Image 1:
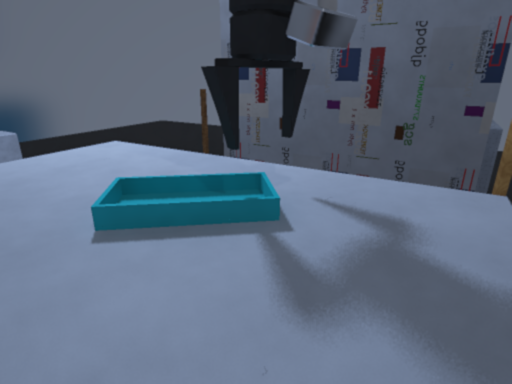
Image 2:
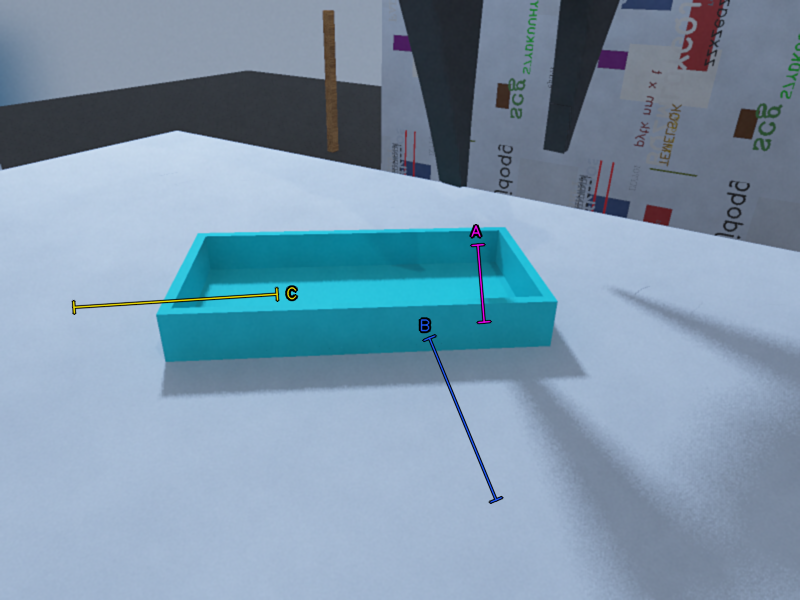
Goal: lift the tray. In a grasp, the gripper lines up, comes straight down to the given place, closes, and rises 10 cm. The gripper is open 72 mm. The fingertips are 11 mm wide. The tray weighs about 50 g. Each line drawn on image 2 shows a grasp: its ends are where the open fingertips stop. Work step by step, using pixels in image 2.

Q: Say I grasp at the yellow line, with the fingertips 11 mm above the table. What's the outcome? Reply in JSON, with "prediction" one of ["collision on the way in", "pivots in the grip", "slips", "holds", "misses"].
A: Open fingertips: (73, 307) and (277, 294)
Way in: clear.
The fingers overlap it by 7 mm from their tips.
Width at the pads: 4 mm
Once gripped, the pads press on it head-on.
Weight: about 50 g
Center of mass: (359, 292), 68 mm horizontally from the middle of where it's gripped
The pads can hold that.
Answer: {"prediction": "holds"}
